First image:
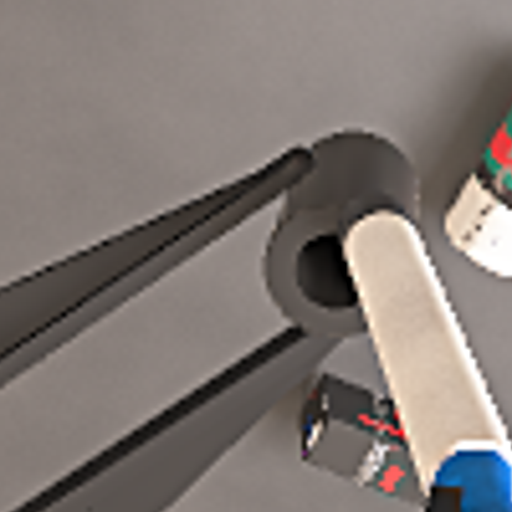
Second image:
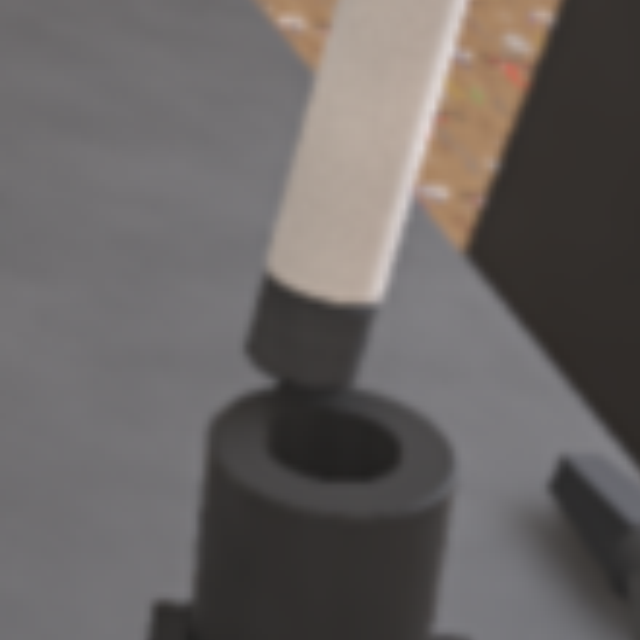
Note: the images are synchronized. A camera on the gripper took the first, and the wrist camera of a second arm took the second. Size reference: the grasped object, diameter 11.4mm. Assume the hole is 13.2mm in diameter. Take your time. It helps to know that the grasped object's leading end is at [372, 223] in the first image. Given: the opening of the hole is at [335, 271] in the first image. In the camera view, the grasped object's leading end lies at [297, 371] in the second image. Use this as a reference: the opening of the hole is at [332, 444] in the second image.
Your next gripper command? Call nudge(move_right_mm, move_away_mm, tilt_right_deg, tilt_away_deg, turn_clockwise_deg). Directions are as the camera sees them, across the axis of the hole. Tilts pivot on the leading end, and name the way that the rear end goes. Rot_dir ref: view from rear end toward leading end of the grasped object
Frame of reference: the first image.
nudge(-4.2, 10.1, -12, 1, 0)
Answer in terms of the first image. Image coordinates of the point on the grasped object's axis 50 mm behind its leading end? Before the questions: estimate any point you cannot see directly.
[427, 363]
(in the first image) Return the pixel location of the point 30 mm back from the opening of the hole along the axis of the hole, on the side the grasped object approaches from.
[316, 347]
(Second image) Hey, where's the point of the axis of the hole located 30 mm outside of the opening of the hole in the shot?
[369, 150]
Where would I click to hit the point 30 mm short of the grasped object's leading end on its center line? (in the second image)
[378, 81]
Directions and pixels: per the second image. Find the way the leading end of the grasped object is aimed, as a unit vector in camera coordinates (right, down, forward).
[-0.22, 0.94, 0.26]
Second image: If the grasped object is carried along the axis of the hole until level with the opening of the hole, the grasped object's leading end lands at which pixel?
[296, 384]
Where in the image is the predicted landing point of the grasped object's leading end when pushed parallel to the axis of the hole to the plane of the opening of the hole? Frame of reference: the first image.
[373, 220]
